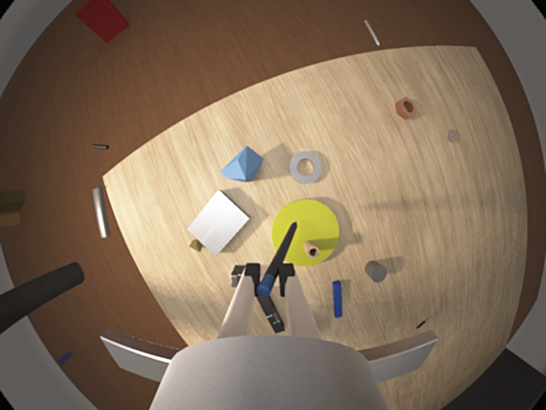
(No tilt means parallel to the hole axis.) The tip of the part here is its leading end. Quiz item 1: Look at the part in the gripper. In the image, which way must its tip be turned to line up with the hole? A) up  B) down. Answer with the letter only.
B
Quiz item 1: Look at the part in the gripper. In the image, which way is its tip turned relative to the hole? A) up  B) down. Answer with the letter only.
A
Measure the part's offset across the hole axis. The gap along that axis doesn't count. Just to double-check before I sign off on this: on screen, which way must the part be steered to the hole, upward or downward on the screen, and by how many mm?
Downward, 39 mm
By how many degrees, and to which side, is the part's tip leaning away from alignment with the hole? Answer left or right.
14 degrees, right
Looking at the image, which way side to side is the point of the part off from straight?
Right
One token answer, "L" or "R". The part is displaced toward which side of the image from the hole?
L
